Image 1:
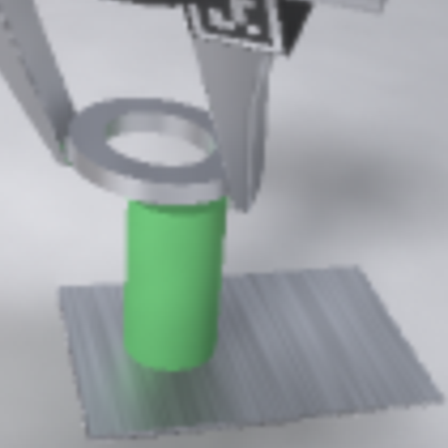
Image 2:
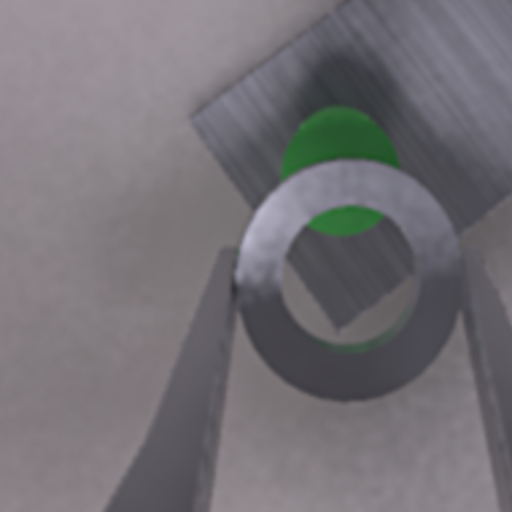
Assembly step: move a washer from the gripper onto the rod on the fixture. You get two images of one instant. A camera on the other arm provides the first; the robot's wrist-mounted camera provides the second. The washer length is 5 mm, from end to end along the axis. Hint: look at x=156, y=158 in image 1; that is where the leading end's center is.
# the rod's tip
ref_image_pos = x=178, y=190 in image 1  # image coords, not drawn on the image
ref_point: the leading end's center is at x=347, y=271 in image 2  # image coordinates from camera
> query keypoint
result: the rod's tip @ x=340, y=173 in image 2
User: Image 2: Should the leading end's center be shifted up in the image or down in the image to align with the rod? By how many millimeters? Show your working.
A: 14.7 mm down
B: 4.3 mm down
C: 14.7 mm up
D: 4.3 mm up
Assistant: Leading end at x=347, y=271, rod at x=340, y=173
Gap along the axis ≈ 14.6 mm
Pushed straight on, it lands at x=346, y=254
Its miss has a component of 80.5 px down in the image
Scale that way ≈ 5.49 px/mm
Offset = 80.5 / 5.49 = 14.7 mm
Final answer: C
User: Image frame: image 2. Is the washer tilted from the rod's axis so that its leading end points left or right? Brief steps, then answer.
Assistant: Leading end at x=347, y=271
10 mm back along its center line: x=355, y=285
If it were straight, that would be at x=349, y=285
The difference has a component of 6.4 px right
At about 6.29 px/mm, that's 6.4 / 6.29 = 1.0 mm
Its tail end leans asin(1.0 / 10) = 6° that way, so its leading end points left
Final answer: Left
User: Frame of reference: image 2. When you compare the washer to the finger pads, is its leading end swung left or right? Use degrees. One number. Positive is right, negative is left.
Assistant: -6
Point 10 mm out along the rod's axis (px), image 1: x=180, y=150
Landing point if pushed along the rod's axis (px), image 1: x=153, y=219
